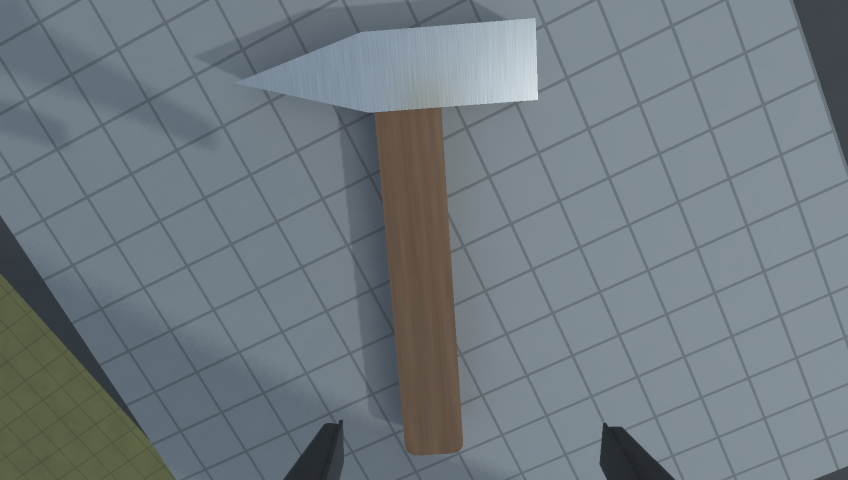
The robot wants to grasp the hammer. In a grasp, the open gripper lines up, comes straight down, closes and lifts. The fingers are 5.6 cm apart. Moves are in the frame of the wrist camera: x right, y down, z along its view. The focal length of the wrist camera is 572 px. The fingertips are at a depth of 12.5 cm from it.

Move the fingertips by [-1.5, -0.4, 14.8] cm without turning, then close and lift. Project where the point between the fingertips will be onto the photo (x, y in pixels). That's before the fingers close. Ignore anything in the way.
[413, 323]

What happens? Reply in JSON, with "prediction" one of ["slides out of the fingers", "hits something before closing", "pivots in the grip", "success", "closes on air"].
{"prediction": "pivots in the grip"}

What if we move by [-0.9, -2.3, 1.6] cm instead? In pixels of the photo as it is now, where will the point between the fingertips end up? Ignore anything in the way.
[430, 326]

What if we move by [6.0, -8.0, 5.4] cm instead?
[649, 122]

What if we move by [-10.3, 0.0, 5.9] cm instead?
[135, 377]

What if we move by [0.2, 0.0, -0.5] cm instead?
[484, 450]
